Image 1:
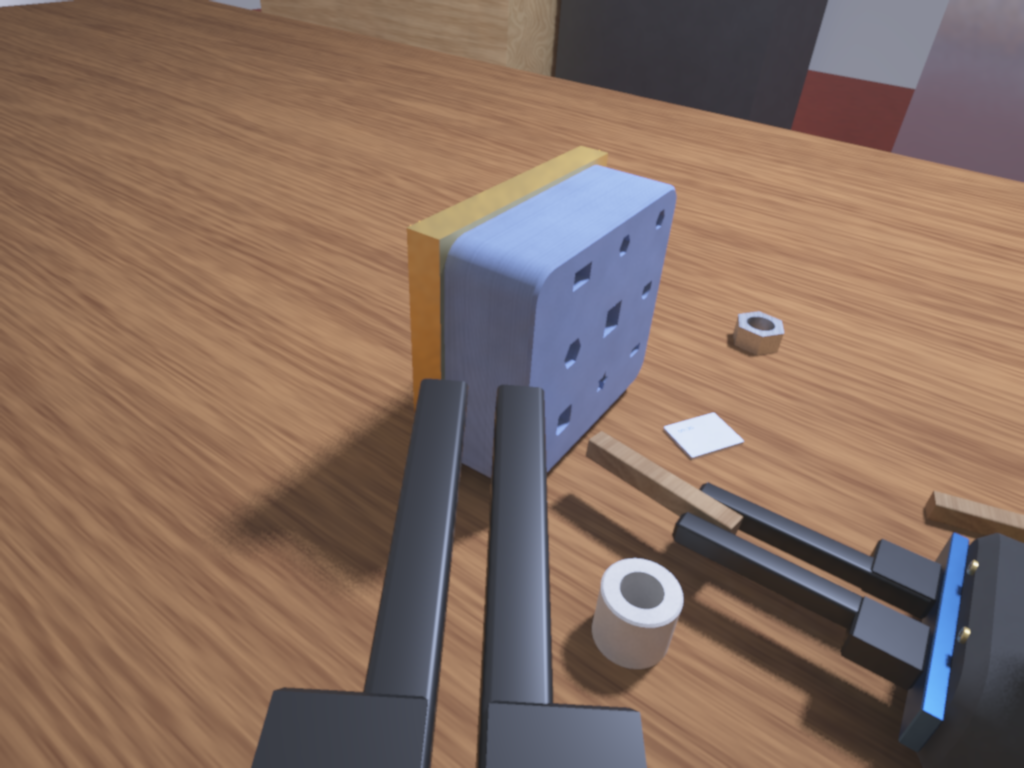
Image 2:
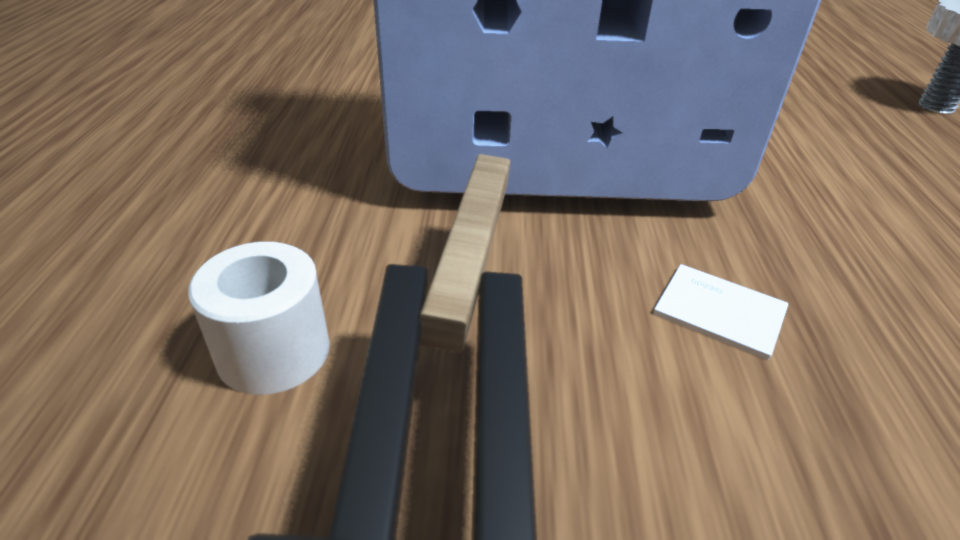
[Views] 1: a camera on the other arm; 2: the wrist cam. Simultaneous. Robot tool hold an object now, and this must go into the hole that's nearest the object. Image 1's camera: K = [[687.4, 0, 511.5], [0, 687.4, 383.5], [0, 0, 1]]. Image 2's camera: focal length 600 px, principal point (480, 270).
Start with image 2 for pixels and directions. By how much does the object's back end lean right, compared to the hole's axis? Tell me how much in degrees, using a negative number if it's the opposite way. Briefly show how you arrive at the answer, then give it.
Tip at (492, 170)
50 mm back along its center line: (458, 279)
If it were straight, that would be at (492, 280)
The difference has a component of 33.4 px left
At about 4.25 px/mm, that's 33.4 / 4.25 = 7.9 mm
Its back end leans asin(7.9 / 50) = 9° that way, so its tip points right
Answer: -9

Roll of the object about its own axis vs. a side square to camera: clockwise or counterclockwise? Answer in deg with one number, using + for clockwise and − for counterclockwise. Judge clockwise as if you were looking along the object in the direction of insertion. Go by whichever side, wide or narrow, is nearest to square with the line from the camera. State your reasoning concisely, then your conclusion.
Across its tip, its midline runs from (476, 168) to (508, 173)
Square to the camera, that would run from (476, 166) to (508, 175)
So it's rolled about 9° counterclockwise
Answer: -9

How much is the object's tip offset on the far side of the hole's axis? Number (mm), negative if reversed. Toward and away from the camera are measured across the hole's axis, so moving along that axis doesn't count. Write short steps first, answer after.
Image 2: tip at (492, 170), hole at (491, 128)
Image 1: tip at (593, 443), hole at (564, 419)
Let g be the gap along the axis, d the offset away from image 2's camera, and s the offset to the right in image 2
s ≈ 0.2 mm
In image 2 it looks 12.3 mm out along the axis: 0.45 g + 0.89 d = 12.3
In image 1 it looks 15.9 mm out along the axis: 0.94 g + 0.24 d + 0.25 s = 15.9
Solving: g = 15.3 mm, d = 6.1 mm
Answer: 6.1

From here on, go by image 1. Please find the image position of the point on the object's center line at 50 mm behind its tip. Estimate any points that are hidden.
(693, 506)

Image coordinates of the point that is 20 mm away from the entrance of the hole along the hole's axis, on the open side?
(604, 438)

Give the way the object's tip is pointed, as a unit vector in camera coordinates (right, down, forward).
[-0.73, -0.45, 0.52]

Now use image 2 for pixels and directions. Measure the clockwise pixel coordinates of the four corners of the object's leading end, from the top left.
(477, 153), (510, 159), (506, 187), (474, 182)

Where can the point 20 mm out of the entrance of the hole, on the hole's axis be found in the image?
(491, 160)

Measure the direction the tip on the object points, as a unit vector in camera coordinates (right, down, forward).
[0.17, -0.63, 0.75]

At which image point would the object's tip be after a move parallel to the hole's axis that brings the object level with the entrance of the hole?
(492, 146)

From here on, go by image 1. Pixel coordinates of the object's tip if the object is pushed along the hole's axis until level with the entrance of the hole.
(563, 429)
